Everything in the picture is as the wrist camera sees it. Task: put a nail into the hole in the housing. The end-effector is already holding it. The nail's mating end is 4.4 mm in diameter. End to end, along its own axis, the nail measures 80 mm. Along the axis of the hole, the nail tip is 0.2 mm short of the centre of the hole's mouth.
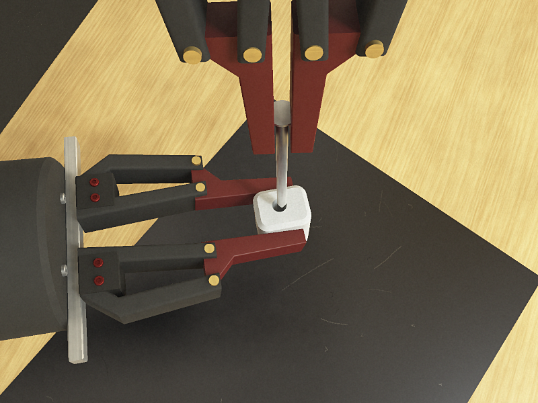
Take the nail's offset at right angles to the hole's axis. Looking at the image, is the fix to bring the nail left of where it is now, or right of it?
The fix is to bring it left.

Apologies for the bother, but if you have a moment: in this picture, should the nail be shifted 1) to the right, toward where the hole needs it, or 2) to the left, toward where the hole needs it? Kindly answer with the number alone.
2

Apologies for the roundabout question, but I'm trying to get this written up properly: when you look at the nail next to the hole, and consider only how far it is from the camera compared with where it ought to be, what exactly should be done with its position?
Move it farther from the camera

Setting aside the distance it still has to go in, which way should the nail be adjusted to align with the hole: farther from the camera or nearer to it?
Farther

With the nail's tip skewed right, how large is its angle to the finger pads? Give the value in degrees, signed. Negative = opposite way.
0
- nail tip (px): [281, 207]
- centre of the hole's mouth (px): [279, 205]
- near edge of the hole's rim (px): [279, 211]
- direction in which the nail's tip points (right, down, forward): [0.02, 0.39, 0.92]
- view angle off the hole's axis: 23°
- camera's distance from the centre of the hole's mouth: 22.5 cm
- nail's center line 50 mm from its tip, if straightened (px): [281, 157]
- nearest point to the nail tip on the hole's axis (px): [279, 205]
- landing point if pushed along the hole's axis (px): [281, 207]
